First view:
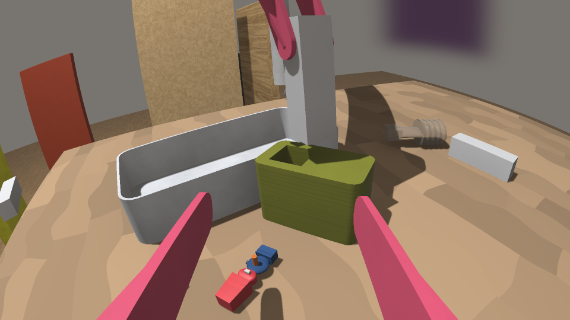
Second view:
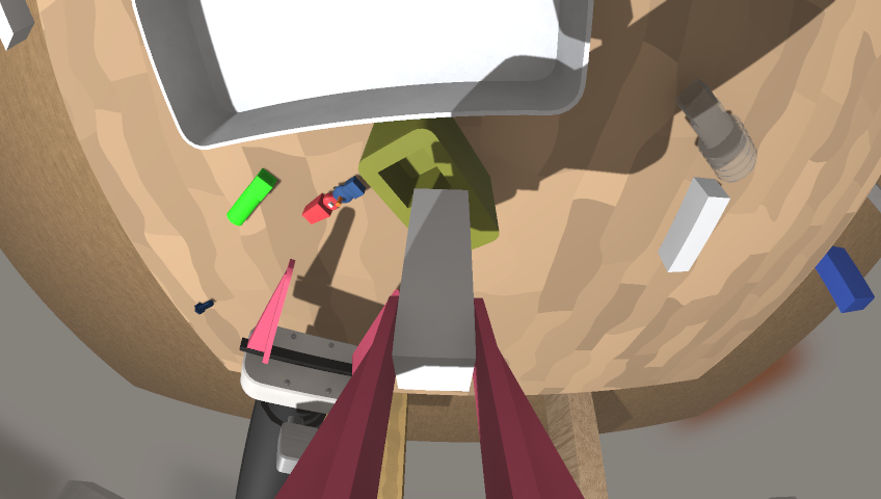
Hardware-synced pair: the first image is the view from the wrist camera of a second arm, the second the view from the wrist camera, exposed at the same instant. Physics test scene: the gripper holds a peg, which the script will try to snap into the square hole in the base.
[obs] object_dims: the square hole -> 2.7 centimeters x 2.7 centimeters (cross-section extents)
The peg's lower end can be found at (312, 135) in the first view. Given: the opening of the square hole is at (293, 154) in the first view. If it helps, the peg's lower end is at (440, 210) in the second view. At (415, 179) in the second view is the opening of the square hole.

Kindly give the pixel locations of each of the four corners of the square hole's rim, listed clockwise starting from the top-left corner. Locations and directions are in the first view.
(268, 159), (286, 145), (317, 150), (301, 166)
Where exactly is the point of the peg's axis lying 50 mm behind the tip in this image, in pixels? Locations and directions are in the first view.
(308, 67)
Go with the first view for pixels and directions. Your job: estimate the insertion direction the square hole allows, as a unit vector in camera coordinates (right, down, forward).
[0.06, 0.89, 0.46]
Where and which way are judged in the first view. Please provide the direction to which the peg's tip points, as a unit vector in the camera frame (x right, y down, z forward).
[0.09, 0.90, 0.44]
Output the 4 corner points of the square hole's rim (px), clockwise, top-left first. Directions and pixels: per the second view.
(377, 172), (423, 147), (452, 187), (408, 208)
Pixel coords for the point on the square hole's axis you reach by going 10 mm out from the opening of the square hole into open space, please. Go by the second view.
(413, 191)
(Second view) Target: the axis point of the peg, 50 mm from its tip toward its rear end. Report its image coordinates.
(437, 292)
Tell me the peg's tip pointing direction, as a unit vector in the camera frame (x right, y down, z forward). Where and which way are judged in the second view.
[0.03, -0.70, 0.72]
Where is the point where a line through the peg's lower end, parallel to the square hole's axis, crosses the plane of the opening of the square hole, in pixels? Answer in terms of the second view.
(440, 192)
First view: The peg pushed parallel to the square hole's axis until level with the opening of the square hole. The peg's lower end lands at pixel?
(313, 153)
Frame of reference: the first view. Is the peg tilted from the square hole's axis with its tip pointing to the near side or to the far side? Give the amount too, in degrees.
Near side, 1°
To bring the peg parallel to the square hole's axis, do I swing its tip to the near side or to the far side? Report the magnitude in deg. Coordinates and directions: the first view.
Far side, 1°
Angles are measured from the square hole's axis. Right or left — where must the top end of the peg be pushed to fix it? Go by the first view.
It must be pushed to the right.
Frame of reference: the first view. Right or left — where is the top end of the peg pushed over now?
It is pushed over to the left.
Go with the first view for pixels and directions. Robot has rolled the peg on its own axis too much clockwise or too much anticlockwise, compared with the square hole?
clockwise
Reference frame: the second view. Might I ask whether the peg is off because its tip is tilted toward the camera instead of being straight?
No
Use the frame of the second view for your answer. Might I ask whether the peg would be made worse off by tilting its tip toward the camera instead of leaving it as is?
No
